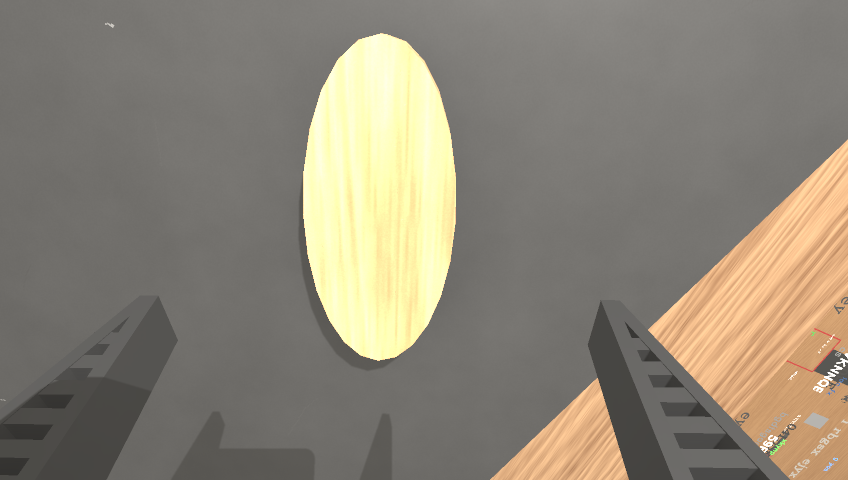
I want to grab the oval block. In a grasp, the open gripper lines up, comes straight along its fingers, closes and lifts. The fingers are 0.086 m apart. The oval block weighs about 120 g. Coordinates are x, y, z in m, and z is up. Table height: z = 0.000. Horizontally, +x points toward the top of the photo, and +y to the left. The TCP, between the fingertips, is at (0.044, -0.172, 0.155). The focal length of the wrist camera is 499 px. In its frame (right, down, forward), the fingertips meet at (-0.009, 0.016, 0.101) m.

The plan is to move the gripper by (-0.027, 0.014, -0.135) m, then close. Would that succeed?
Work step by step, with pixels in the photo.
Open fingertips: (289, 218) and (470, 220)
Their height above the table: 0.020 m
Way in: clear.
The fingers overlap it by 0.005 m from their tips.
Width at the pads: 0.070 m
Once gripped, the pads press on it head-on.
Weight: about 120 g
Center of mass: (381, 210)
The pads can hold that.
Answer: Yes

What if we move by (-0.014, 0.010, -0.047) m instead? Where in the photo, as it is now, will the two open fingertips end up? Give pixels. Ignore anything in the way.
(222, 277) and (507, 280)

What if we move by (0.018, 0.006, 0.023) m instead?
(29, 292) and (618, 298)

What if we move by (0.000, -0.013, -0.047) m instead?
(291, 234) and (588, 236)

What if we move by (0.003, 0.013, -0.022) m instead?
(159, 261) and (514, 264)
